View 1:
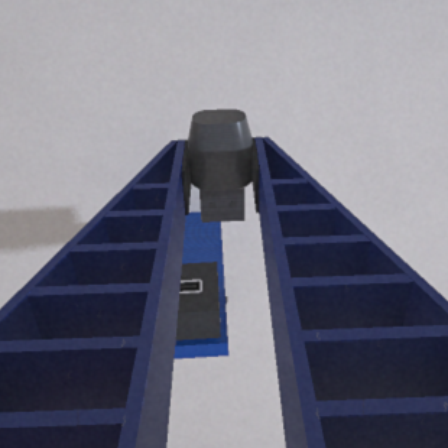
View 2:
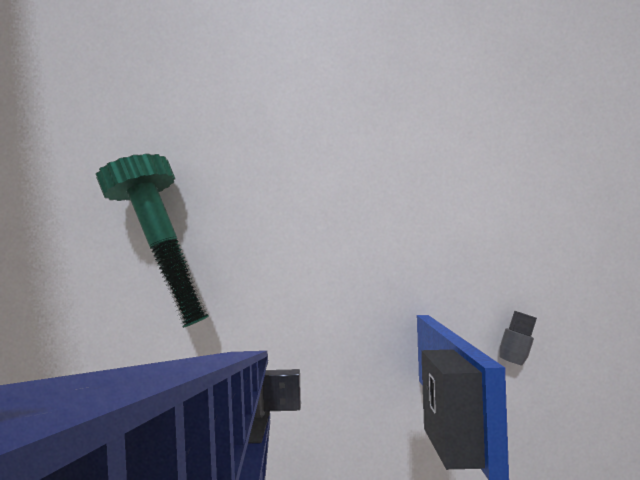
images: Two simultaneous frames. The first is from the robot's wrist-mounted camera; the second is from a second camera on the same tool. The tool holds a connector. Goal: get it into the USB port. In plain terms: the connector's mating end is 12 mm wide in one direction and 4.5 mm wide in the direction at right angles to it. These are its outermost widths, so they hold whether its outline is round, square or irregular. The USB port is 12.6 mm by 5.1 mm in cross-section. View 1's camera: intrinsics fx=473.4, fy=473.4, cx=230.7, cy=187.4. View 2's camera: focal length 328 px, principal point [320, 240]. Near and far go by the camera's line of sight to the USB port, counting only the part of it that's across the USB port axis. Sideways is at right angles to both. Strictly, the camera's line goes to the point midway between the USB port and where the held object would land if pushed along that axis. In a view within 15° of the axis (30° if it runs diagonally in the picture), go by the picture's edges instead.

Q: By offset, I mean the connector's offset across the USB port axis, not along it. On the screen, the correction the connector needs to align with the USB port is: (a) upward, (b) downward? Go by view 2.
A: (b) downward

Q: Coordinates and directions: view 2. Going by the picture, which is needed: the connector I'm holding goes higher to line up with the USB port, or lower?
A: lower

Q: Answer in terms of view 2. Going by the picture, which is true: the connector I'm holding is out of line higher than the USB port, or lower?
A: higher

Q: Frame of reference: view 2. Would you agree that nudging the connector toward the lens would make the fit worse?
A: Yes

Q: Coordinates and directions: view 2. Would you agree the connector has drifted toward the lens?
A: Yes
